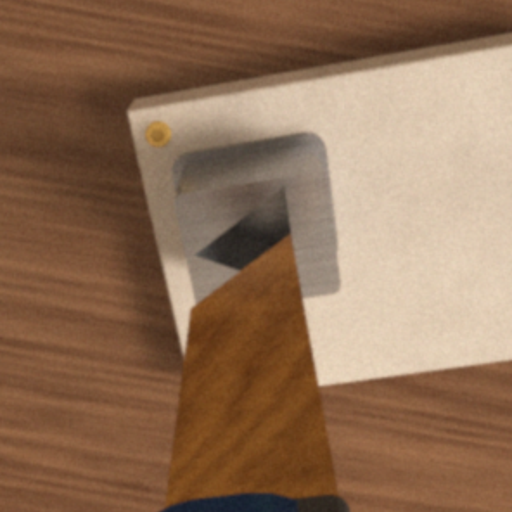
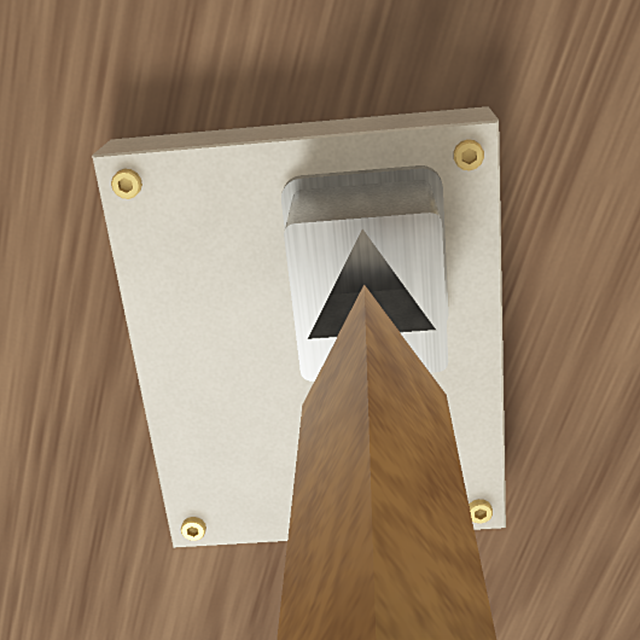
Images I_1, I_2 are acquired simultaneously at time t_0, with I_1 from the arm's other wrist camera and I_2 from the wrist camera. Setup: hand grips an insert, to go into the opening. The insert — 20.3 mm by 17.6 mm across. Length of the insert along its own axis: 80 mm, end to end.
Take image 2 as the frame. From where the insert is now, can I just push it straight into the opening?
Yes. It's lined up and straight, so slide it straight in.
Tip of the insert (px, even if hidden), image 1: [262, 294]
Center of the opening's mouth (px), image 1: [259, 245]
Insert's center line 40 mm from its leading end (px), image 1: [274, 462]
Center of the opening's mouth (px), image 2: [368, 300]
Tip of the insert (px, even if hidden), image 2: [370, 358]
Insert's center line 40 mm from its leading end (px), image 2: [379, 558]
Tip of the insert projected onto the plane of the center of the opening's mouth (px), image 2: [368, 300]
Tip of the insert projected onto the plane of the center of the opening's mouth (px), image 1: [259, 245]
